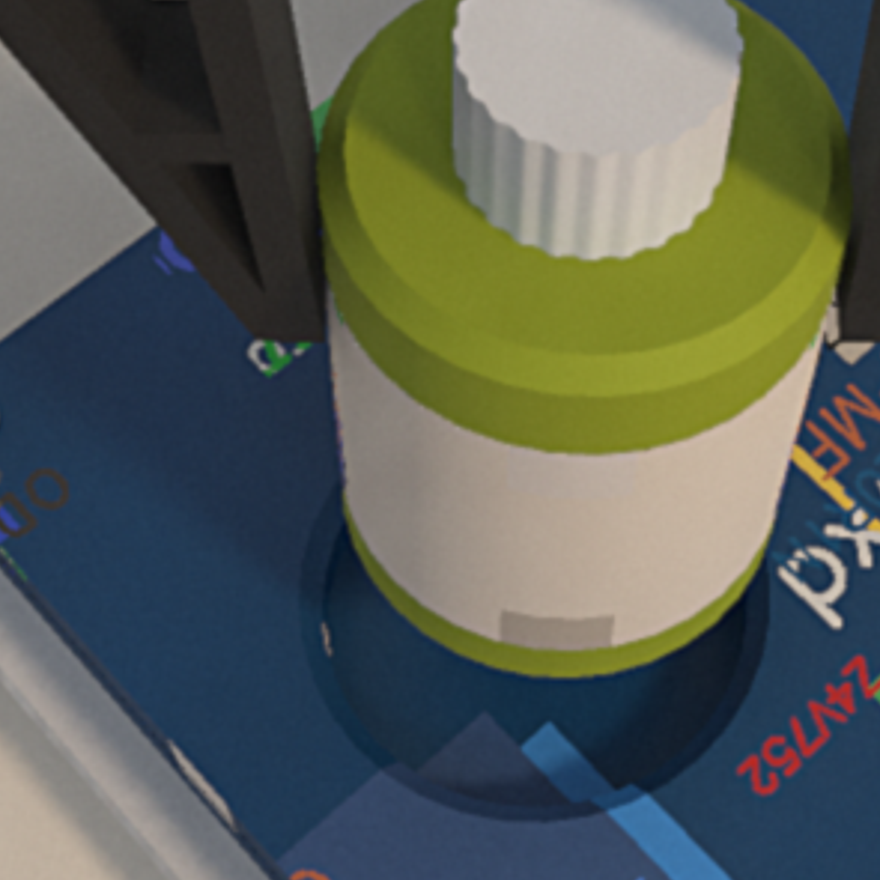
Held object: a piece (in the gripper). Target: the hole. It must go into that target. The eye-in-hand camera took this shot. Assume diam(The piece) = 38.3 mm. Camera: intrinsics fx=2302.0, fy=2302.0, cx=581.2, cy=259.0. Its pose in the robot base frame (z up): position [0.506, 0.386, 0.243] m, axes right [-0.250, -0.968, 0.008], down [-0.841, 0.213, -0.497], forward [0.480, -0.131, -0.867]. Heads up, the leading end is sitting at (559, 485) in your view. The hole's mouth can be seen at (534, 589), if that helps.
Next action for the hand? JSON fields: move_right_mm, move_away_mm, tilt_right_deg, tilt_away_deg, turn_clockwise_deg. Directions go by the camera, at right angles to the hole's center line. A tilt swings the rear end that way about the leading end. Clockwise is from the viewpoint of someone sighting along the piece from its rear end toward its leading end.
{"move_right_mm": -2.3, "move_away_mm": -5.0, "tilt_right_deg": -2, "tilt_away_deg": -3, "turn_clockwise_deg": 0}

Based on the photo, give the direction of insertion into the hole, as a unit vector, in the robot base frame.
[0.00, 0.00, -1.00]

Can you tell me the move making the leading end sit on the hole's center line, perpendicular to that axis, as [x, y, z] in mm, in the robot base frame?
[-4.3, 3.4, 0.0]
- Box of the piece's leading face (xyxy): [366, 321, 749, 663]
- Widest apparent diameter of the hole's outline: 427 px
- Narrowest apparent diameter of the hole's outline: 400 px
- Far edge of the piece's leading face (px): (556, 321)
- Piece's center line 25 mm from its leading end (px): (572, 338)
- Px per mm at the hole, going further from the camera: 10.2
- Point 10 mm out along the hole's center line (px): (533, 547)
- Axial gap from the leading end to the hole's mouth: 12.2 mm
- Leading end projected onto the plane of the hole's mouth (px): (559, 538)
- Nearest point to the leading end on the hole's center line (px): (533, 537)
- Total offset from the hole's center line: 5.5 mm
